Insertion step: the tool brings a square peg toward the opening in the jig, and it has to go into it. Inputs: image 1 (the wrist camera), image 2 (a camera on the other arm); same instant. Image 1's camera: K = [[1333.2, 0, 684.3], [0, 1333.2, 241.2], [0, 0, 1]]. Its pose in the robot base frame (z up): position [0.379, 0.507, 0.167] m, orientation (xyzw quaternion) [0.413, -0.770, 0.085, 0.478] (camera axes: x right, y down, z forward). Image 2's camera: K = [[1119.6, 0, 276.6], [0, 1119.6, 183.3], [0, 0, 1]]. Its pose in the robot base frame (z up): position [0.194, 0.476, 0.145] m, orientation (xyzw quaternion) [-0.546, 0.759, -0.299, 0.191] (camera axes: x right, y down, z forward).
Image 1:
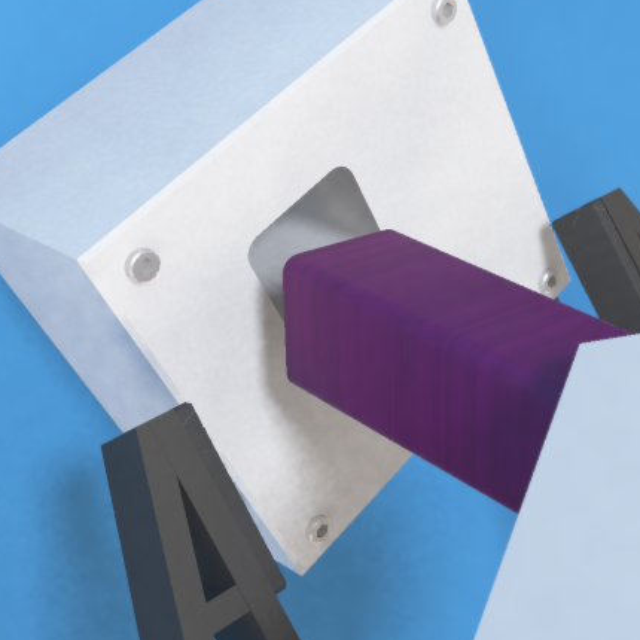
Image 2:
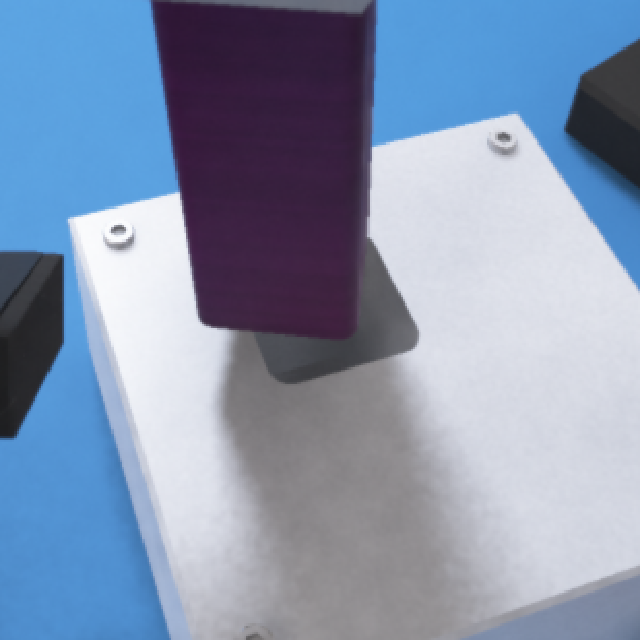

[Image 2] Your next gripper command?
Tilt the square peg's back end 4 degrees right, pivoting on its tip. Twist it 27 degrees counterclockwise, as seen from its back end. Shift the square peg 4.9 mm right and 2.7 mm away from the camera. Then slide it straight in.

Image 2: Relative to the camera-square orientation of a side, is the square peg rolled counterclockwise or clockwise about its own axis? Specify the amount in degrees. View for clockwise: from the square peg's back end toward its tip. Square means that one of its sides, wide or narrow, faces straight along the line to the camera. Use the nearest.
clockwise, 10 degrees
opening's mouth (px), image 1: (322, 254)
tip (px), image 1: (344, 305)
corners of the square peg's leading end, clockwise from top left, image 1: (281, 257), (399, 225), (400, 348), (287, 388)
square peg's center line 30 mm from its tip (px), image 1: (501, 384)
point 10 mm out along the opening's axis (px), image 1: (372, 275)
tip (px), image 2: (285, 269)
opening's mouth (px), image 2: (323, 303)
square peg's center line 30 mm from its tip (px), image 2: (275, 76)
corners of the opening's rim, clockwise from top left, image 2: (225, 263), (366, 227), (427, 346), (275, 389)
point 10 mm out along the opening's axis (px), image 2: (329, 253)
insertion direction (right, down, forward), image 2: [-0.04, 0.66, 0.75]
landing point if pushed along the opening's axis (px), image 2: (282, 318)
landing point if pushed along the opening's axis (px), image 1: (294, 284)

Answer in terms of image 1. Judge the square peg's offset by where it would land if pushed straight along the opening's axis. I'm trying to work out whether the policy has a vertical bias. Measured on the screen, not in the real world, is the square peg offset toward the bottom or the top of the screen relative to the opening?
Bottom

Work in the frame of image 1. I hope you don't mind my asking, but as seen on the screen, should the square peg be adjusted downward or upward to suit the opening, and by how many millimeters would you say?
Upward, 5.1 mm
